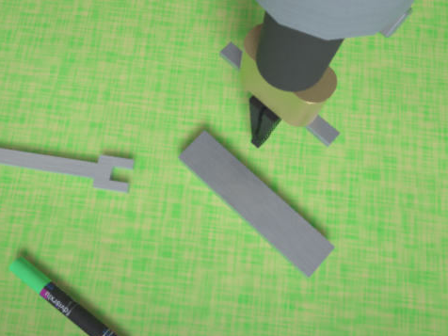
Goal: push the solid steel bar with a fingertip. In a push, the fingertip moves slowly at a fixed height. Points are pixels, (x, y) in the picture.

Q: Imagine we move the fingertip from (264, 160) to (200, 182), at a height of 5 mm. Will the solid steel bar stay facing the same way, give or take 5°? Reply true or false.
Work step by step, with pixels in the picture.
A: In the picture, it goes mostly left.
The center of mass is at (253, 202).
The push's line passes above the center of mass.
Pushing left, above the center of mass, turns it counterclockwise.
Answer: false
